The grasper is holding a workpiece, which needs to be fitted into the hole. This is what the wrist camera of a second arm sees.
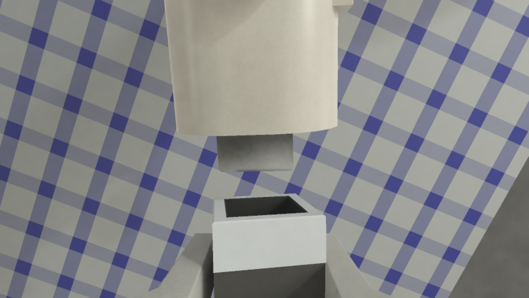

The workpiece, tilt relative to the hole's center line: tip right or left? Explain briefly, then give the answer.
Tip at [259, 162]
30 mm back along its center line: [254, 53]
If it were straight, that would be at [257, 56]
The difference has a component of 2.9 px left
At about 3.66 px/mm, that's 2.9 / 3.66 = 0.8 mm
Its tail end leans asin(0.8 / 30) = 2° that way, so its tip points right
=> Right

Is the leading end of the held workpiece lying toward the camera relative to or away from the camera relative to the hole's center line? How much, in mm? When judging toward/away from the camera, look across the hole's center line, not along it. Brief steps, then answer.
Tip at [259, 162], hole at [262, 205]
Gap along the axis ≈ 11.3 mm
Pushed straight in, it lands at [259, 202]
Its miss has a component of 2.9 px away from the camera
Scale that way ≈ 0.84 px/mm
Offset = 2.9 / 0.84 = 3.5 mm
=> Away, 3.5 mm

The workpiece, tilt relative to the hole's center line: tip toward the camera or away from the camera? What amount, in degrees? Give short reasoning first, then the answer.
Tip at [259, 162]
30 mm back along its center line: [254, 53]
If it were straight, that would be at [257, 56]
The difference has a component of 3.8 px toward the camera
At about 0.95 px/mm, that's 3.8 / 0.95 = 4.0 mm
Its tail end leans asin(4.0 / 30) = 8° that way, so its tip points away from the camera
=> Away, 8°

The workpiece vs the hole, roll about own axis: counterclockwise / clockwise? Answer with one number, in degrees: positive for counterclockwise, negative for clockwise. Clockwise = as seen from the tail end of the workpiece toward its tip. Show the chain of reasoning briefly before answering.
Across its tip, its midline runs from [227, 163] to [291, 162]
Matched to the hole, that would run from [227, 165] to [290, 160]
So it's rolled about 13° clockwise
=> -13
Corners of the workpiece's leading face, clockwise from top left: [233, 156], [290, 155], [291, 170], [221, 172]
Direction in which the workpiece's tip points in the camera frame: [0.04, 0.98, 0.19]
